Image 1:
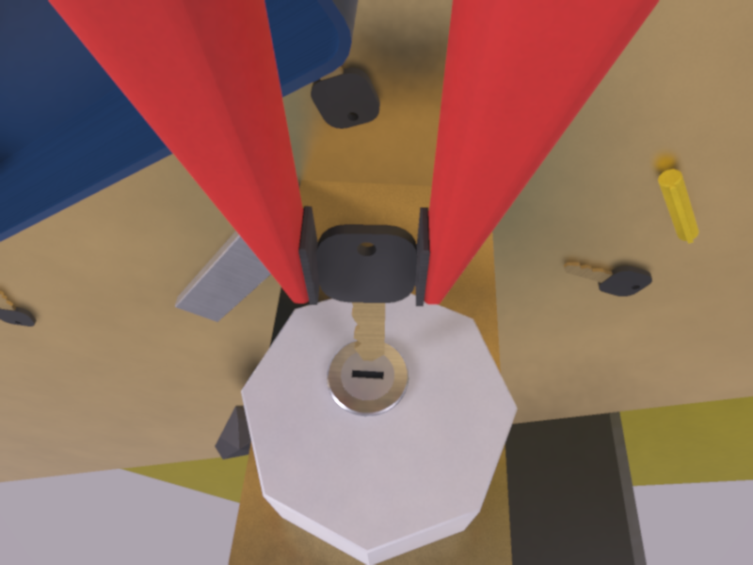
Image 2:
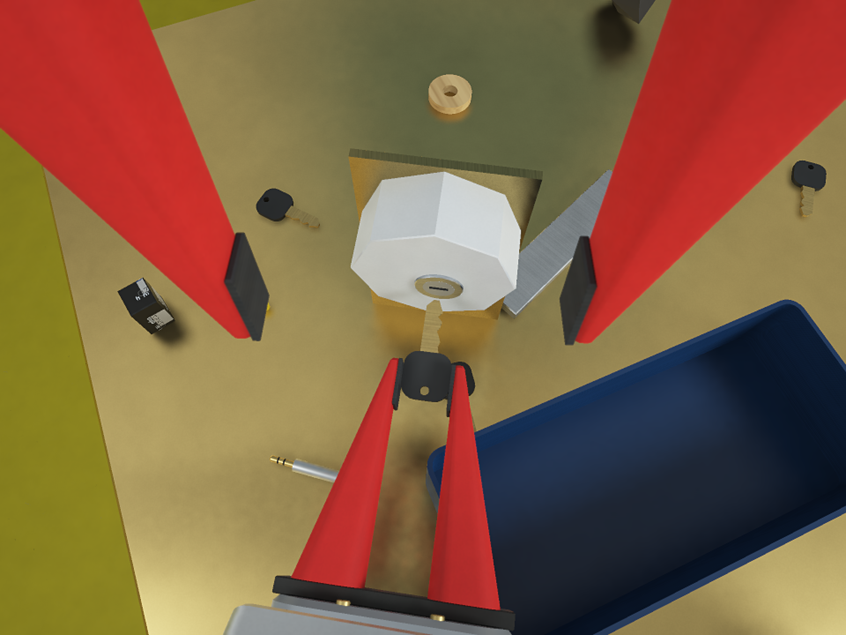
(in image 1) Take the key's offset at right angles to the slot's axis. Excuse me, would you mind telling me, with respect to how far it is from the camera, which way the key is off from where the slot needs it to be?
Too far from the camera
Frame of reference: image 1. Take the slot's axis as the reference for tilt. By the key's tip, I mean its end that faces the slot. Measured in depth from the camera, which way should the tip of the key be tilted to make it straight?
Away from the camera
